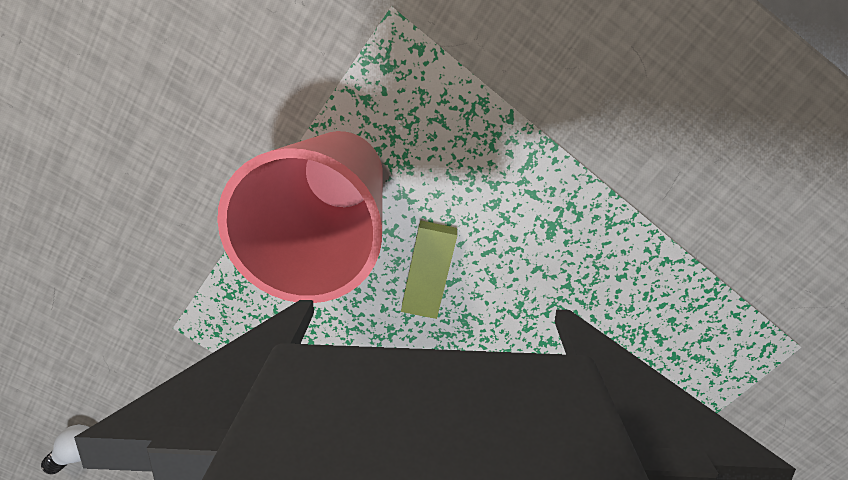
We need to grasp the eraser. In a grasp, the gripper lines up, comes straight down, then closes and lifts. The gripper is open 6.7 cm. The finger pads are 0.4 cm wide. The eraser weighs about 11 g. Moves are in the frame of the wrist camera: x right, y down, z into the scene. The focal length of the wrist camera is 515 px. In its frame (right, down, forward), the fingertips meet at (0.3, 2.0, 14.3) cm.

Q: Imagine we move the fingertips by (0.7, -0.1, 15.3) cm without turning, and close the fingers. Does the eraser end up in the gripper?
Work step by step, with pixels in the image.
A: Open fingertips: (382, 269) and (499, 274)
Their height above the table: 0.5 cm
Way in: clear.
The fingers overlap it by 0.7 cm from their tips.
Width at the pads: 2.1 cm
Once gripped, the pads press on it about 5° from head-on.
Weight: about 11 g
Center of mass: (428, 270), 0.1 cm horizontally from the middle of where it's gripped
The pads can hold that.
Answer: Yes.

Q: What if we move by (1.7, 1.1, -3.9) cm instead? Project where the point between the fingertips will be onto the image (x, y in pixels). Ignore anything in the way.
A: (524, 390)

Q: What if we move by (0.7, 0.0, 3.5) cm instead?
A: (451, 296)

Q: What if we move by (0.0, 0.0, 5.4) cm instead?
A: (431, 291)
